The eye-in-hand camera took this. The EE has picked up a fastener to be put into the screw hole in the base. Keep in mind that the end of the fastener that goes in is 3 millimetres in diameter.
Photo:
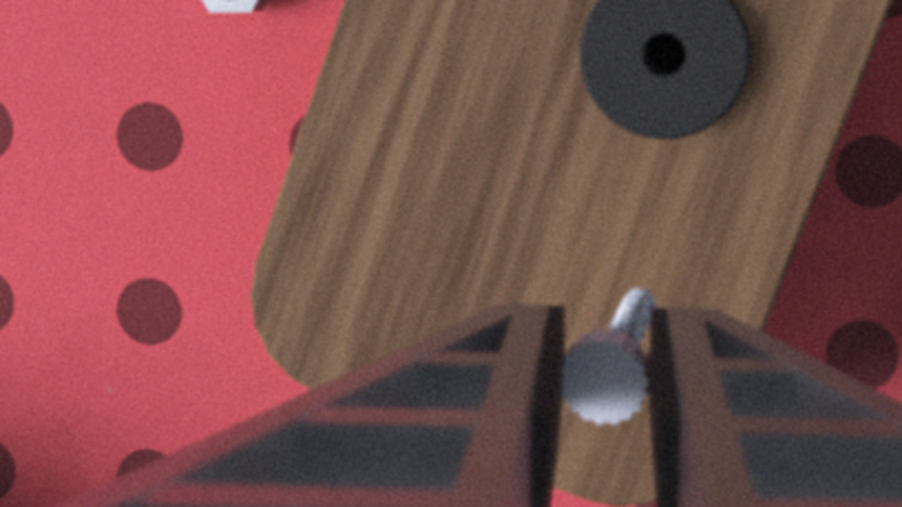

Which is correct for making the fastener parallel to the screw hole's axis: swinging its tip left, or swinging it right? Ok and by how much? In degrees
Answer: 6° left
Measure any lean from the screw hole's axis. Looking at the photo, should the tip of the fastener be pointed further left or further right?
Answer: It should be pointed further left.
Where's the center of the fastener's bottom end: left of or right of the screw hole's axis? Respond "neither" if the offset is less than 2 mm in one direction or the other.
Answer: neither
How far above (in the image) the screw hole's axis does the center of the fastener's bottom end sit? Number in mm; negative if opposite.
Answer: -21.2
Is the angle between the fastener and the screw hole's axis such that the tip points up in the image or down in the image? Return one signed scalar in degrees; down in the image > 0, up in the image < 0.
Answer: -8
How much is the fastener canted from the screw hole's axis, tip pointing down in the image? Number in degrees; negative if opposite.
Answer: -8
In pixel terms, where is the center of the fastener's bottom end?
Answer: [640, 303]
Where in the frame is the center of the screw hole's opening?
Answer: [663, 54]
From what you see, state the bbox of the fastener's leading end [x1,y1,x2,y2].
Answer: [624, 287, 656, 318]
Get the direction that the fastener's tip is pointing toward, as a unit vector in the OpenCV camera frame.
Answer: [0.21, -0.23, 0.95]
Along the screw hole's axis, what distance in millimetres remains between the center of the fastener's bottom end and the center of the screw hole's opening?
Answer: Can't tell exactly from nearly end-on: about 9 to 25 mm. A look from the side would help.
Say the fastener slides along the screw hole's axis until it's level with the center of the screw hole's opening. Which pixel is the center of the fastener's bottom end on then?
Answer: [654, 257]
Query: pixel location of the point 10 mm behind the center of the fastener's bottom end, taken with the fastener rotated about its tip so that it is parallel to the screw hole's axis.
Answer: [632, 330]
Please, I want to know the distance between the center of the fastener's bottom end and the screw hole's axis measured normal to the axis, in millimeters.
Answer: 21.2
